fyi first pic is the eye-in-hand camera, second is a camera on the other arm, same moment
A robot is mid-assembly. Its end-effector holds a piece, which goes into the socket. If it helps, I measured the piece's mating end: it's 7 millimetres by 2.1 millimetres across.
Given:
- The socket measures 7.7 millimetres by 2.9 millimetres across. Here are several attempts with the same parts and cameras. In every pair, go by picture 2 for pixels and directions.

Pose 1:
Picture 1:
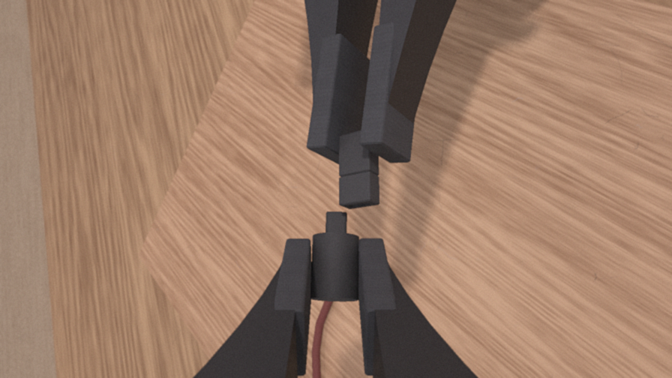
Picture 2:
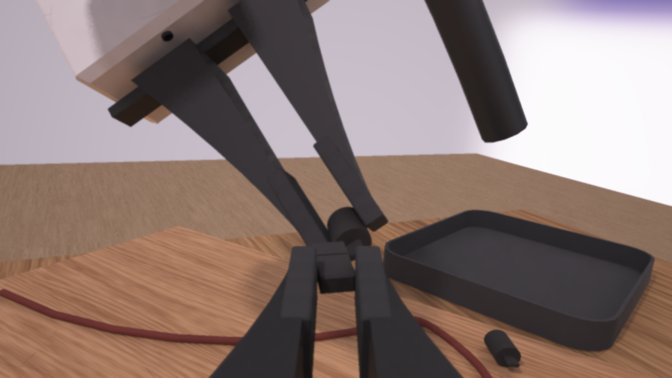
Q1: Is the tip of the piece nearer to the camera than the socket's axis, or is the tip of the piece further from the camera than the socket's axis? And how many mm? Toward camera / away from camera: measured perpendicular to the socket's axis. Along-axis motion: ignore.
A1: Further, 6.2 mm
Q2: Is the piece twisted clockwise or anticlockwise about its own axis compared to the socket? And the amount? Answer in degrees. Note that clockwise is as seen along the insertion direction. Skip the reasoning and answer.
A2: Clockwise, 33.6 degrees
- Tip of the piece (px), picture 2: x=356, y=255
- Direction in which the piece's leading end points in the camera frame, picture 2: [0.14, 0.37, -0.92]

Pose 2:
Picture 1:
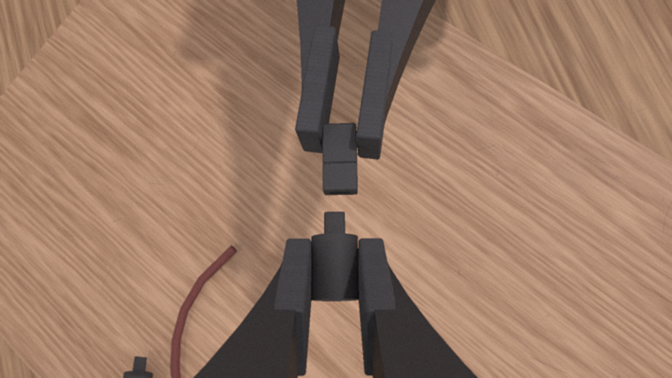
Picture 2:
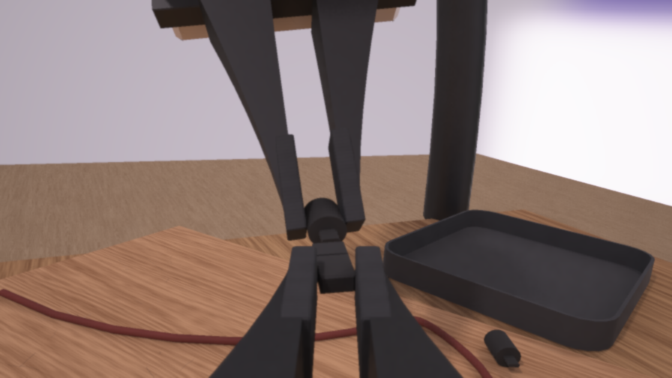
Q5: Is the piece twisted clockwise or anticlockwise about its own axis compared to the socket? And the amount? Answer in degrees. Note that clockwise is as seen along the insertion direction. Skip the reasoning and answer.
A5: Clockwise, 2.0 degrees
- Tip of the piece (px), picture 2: x=330, y=241
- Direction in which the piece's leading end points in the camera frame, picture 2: [0.16, 0.34, -0.93]

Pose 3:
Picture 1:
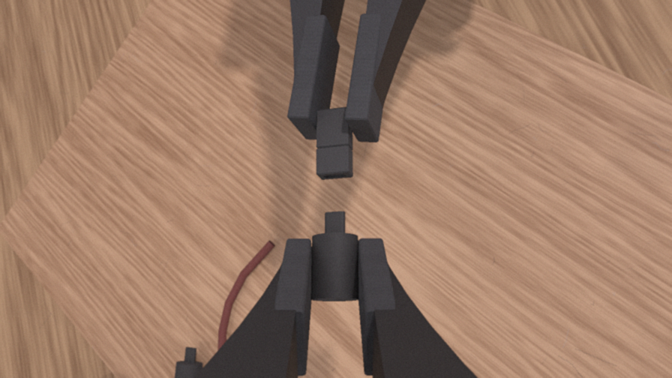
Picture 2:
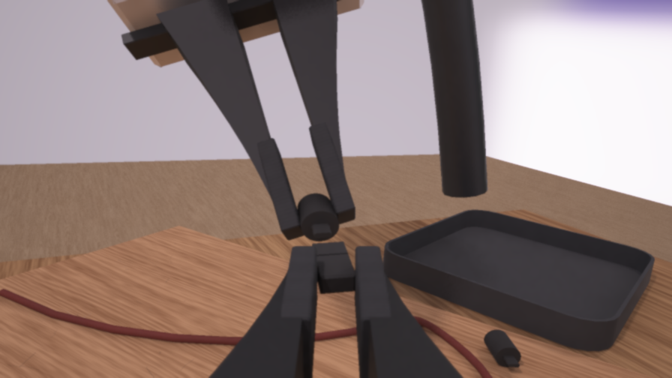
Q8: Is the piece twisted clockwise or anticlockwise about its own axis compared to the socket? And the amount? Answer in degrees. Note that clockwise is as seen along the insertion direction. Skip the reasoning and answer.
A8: 0.0 degrees
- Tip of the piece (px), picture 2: x=323, y=235
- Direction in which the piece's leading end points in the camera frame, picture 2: [0.15, 0.34, -0.93]

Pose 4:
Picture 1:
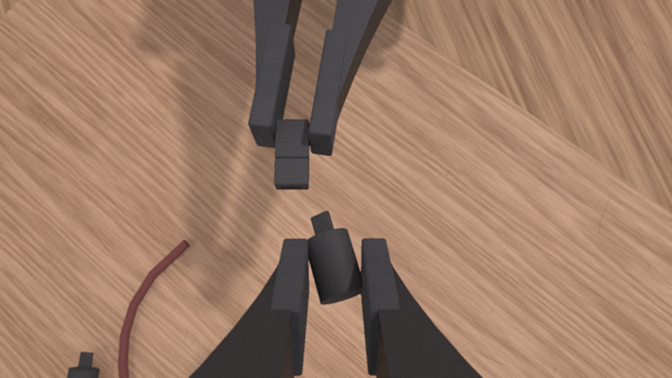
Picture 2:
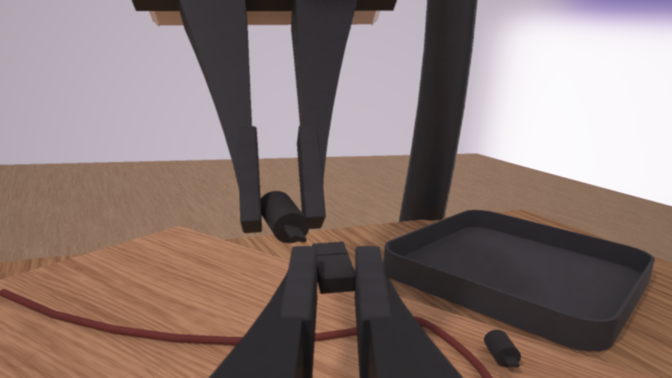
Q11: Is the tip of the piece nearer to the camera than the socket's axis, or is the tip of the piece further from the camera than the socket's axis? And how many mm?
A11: Nearer, 2.3 mm
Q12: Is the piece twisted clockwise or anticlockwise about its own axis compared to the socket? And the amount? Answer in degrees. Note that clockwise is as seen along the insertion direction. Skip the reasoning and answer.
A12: Anticlockwise, 26.3 degrees
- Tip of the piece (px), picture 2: x=299, y=239
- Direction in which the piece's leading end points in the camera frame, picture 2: [0.41, 0.42, -0.81]

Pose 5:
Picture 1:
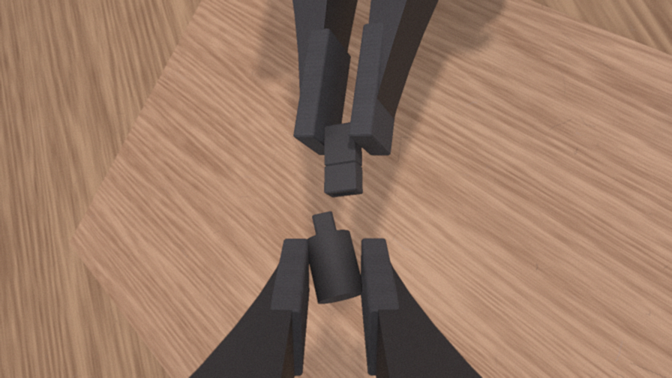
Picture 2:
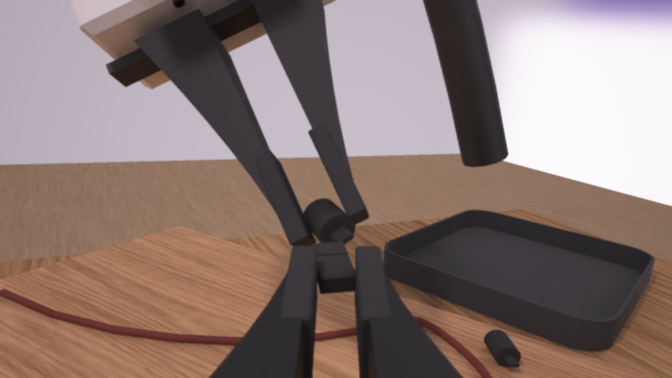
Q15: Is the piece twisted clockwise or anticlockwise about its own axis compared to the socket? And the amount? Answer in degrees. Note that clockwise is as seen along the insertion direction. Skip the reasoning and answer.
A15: Clockwise, 24.1 degrees
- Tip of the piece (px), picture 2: x=346, y=240
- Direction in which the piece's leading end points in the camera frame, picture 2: [0.38, 0.30, -0.87]

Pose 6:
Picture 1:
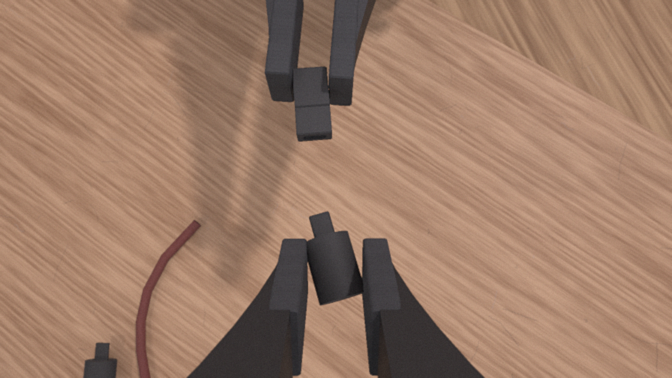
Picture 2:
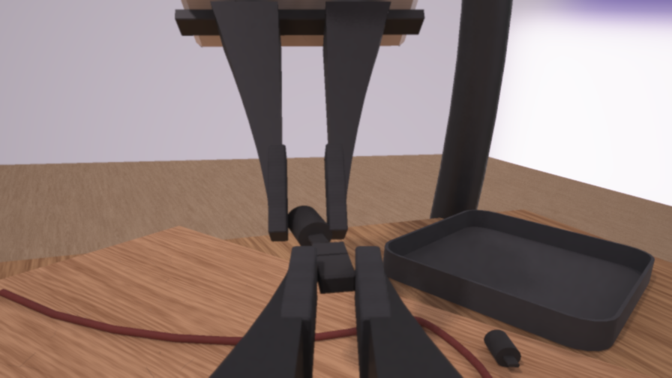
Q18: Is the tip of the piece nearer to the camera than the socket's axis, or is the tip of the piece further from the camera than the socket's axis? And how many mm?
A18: Further, 9.3 mm
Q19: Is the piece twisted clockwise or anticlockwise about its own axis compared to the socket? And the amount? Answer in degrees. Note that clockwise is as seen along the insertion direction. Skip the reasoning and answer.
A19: 0.0 degrees
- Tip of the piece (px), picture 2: x=321, y=244
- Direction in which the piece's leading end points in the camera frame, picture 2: [0.35, 0.32, -0.88]
